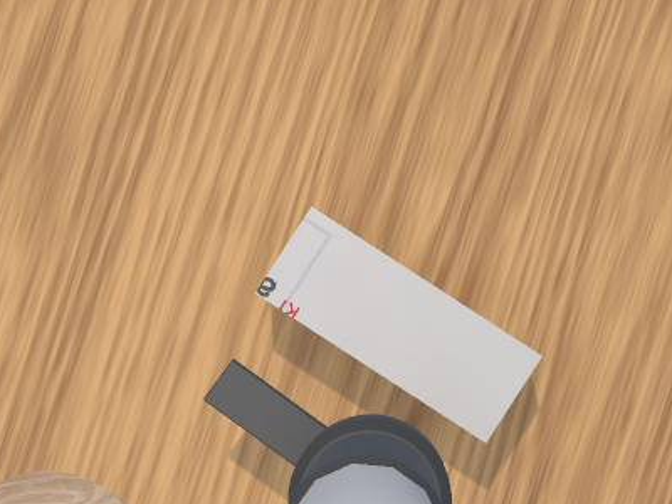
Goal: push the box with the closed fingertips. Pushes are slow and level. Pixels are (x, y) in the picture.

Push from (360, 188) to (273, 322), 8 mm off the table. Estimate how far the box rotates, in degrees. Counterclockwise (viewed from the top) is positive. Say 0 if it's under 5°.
44
